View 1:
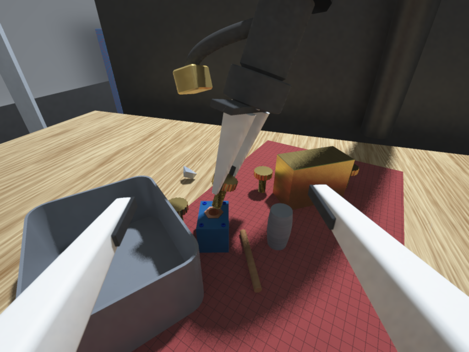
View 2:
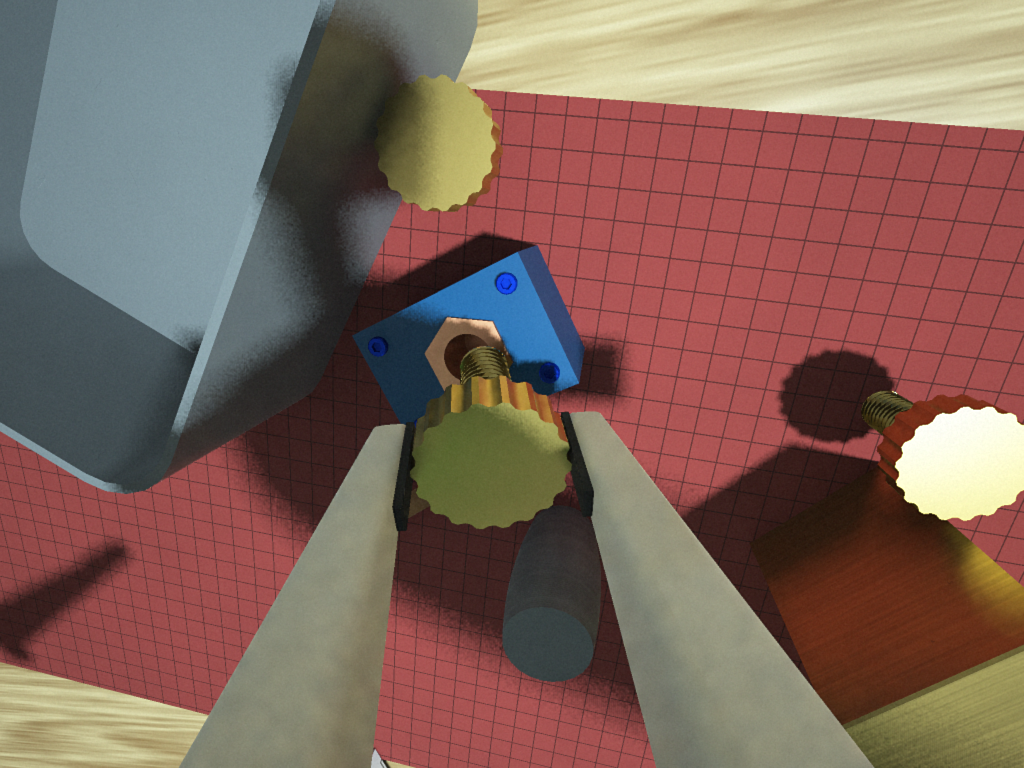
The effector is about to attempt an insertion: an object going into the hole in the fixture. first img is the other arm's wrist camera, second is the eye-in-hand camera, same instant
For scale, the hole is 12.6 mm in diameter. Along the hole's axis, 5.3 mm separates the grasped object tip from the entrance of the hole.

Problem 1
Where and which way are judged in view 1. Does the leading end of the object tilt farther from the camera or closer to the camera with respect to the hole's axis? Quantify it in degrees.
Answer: closer, 5°

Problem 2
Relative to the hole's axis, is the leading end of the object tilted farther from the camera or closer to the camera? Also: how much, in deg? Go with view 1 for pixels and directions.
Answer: closer, 5°

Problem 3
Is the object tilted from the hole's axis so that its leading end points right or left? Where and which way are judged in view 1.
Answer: left

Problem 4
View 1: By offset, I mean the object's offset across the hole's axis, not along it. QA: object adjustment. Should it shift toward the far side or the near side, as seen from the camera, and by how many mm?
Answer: Near side, 4.3 mm

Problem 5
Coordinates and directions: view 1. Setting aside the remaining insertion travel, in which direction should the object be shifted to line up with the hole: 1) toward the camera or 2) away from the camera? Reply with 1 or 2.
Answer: 1

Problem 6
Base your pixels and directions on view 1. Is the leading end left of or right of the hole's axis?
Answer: right

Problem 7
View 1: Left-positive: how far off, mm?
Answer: -3.3 mm

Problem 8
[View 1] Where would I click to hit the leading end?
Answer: (216, 206)

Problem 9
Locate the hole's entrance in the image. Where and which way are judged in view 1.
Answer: (213, 212)

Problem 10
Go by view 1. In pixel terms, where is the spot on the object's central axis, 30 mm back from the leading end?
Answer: (223, 184)

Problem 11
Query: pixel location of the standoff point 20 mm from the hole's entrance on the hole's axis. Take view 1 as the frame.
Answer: (213, 198)

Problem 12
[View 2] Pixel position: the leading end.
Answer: (484, 366)

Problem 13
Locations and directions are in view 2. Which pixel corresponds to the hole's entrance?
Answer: (468, 358)

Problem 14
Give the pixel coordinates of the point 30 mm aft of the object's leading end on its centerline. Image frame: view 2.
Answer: (489, 441)

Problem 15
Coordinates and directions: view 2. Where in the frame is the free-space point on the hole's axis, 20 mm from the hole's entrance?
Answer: (445, 381)

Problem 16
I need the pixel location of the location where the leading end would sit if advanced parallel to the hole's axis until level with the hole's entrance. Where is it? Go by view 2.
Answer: (488, 361)

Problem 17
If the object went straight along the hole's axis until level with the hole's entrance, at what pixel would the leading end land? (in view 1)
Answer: (216, 209)

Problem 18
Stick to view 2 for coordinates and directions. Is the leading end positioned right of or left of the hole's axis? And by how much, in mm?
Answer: right, 5.4 mm

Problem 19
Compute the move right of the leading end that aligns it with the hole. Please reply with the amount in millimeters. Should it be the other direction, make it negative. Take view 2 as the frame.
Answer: -5.4
